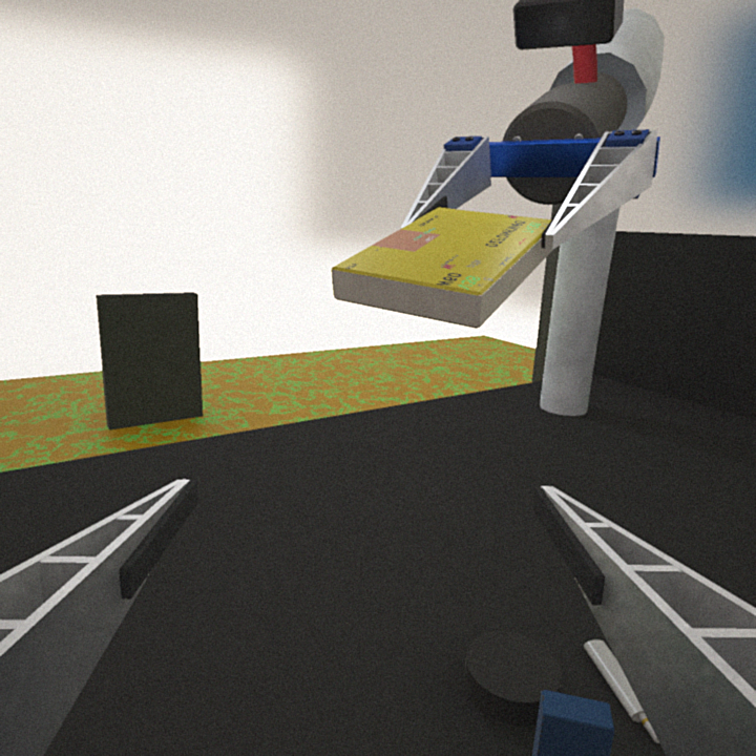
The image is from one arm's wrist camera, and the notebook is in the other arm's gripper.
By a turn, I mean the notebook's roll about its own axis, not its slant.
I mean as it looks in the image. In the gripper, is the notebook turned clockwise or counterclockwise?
clockwise
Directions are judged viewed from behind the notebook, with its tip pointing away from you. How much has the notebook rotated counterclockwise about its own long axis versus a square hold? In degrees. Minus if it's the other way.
4
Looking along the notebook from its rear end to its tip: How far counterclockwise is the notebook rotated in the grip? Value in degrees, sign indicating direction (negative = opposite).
4
